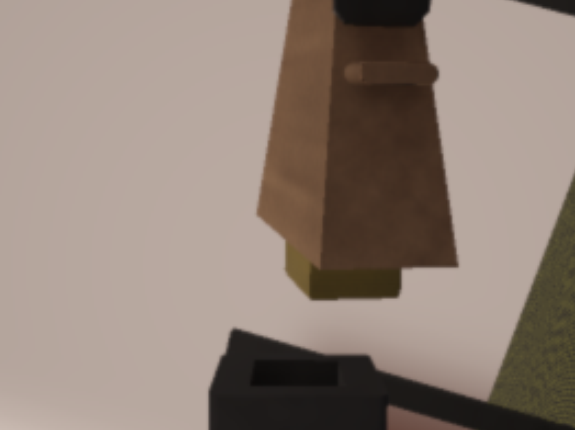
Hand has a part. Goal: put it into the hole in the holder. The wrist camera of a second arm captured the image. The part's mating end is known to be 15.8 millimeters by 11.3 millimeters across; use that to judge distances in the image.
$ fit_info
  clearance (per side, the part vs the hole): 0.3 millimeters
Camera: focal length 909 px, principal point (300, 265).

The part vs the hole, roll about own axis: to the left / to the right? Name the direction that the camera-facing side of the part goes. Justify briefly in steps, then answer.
Across its leading end, its midline runs from (298, 287) to (379, 285)
Matched to the hole, that would run from (297, 285) to (381, 287)
So it's rolled about 11° to the right
Answer: right

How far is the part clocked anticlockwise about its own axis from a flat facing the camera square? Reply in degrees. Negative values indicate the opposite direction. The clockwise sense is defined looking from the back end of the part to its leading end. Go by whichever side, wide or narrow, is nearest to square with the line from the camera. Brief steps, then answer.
Across its leading end, its midline runs from (298, 287) to (379, 285)
Square to the camera, that would run from (297, 285) to (381, 287)
So it's rolled about 14° anticlockwise
Answer: 14

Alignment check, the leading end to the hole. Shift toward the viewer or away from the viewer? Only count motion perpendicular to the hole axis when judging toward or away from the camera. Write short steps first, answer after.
Leading end at (339, 286), hole at (296, 372)
Gap along the axis ≈ 11.9 mm
Pushed straight in, it lands at (338, 378)
Its miss has a component of 5.1 px toward the viewer
Scale that way ≈ 1.63 px/mm
Offset = 5.1 / 1.63 = 3.1 mm
Answer: away

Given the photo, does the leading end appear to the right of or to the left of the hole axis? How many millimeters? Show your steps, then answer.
Leading end at (339, 286), hole at (296, 372)
Gap along the axis ≈ 11.9 mm
Pushed straight in, it lands at (338, 378)
Its miss has a component of 41.6 px to the right
Scale that way ≈ 7.63 px/mm
Offset = 41.6 / 7.63 = 5.5 mm
Answer: right, 5.5 mm

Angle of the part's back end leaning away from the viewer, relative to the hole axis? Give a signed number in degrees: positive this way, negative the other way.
-5
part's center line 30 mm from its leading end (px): (346, 45)
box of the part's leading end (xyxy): [287, 274, 397, 300]
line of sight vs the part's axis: 78°
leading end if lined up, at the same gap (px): (297, 283)
